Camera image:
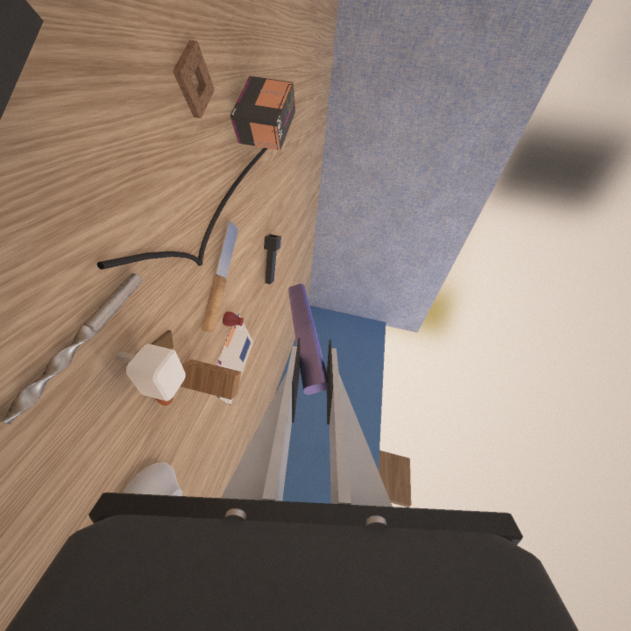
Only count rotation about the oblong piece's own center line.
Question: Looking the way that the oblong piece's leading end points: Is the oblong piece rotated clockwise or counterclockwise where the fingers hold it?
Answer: Counterclockwise
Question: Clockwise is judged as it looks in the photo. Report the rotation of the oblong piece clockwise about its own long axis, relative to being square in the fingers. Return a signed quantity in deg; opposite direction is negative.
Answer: -15
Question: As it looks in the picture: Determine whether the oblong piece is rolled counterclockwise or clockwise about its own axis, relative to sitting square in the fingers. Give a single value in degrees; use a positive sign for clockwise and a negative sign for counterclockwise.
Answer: -15
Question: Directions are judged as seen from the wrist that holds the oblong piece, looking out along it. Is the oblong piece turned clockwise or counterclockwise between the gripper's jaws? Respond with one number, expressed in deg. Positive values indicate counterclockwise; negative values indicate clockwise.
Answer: 15
